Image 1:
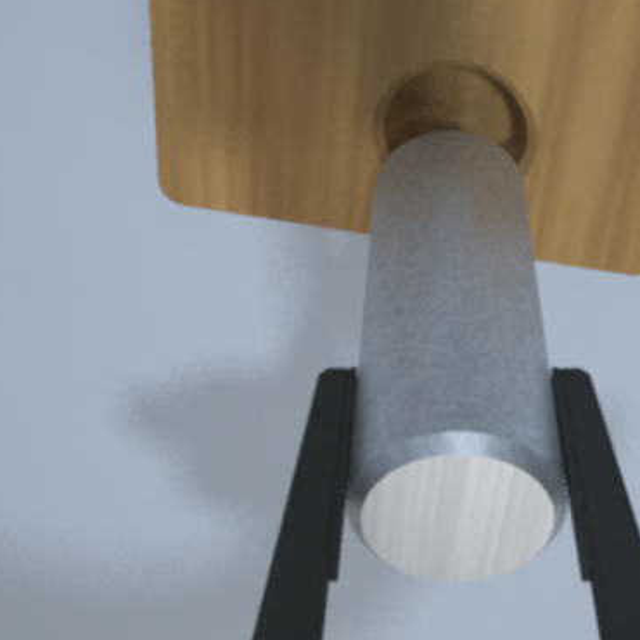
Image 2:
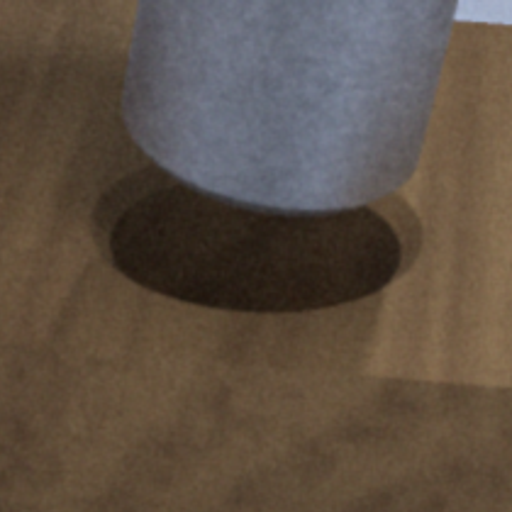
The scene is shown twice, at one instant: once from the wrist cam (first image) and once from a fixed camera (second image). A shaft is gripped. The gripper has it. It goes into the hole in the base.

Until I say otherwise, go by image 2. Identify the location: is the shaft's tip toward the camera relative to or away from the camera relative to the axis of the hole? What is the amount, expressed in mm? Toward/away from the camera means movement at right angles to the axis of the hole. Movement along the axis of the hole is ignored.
toward, 5.5 mm
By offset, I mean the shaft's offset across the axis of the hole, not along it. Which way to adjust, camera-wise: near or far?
Far.
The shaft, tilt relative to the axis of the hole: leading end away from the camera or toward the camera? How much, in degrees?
away, 3 deg
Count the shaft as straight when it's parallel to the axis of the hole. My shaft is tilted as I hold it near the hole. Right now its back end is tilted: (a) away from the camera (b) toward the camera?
b
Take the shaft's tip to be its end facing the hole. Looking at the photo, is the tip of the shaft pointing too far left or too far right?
It's pointing too far left.
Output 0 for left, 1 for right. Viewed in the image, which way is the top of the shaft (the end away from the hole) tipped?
1
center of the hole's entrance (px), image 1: [454, 137]
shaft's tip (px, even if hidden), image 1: [449, 191]
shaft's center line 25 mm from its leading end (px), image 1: [451, 270]
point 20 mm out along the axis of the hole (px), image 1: [442, 187]
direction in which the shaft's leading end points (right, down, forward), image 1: [0.00, -0.58, 0.81]
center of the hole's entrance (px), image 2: [256, 227]
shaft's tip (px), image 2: [267, 144]
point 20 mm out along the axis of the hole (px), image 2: [267, 39]
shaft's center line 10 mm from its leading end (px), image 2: [286, 50]
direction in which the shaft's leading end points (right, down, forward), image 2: [-0.15, 0.74, 0.66]
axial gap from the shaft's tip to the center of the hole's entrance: 11.9 mm
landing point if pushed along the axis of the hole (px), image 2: [261, 255]
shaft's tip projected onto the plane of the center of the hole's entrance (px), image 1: [455, 162]
